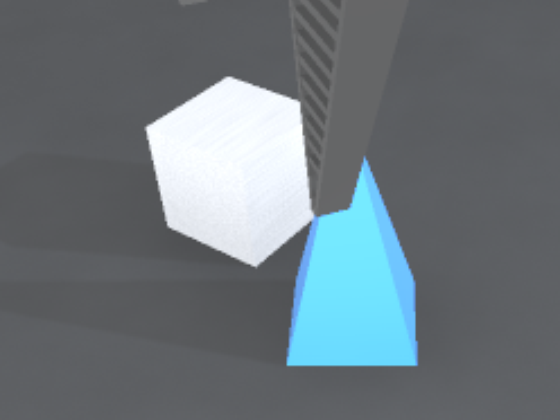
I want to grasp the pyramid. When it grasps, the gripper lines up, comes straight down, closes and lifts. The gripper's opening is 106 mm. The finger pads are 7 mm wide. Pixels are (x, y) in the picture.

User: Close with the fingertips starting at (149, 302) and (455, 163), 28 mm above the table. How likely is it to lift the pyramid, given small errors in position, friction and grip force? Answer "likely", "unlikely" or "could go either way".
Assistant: unlikely
